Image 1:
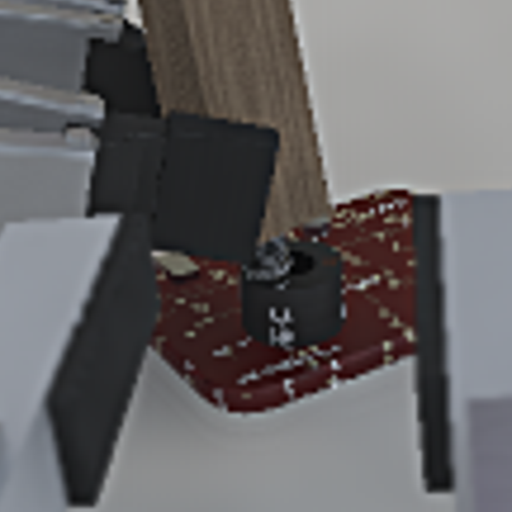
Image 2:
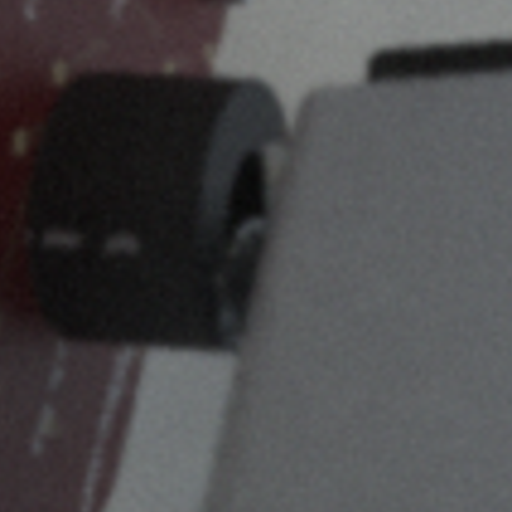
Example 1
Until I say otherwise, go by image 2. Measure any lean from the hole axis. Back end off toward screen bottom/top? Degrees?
Toward screen bottom, 5°
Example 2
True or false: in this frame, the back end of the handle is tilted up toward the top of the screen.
False
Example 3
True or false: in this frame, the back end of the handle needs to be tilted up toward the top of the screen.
True
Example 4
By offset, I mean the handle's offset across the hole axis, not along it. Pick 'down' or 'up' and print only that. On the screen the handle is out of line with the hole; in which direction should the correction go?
up
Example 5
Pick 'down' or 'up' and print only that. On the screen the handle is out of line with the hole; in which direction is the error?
down
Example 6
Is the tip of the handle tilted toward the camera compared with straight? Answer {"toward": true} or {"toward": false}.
{"toward": false}
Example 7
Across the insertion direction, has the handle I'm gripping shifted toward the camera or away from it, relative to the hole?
It has shifted toward the camera.
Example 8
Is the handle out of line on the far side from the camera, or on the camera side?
On the camera side, 2.0 mm.
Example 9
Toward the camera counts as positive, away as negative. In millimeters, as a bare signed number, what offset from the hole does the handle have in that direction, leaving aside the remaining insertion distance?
2.0
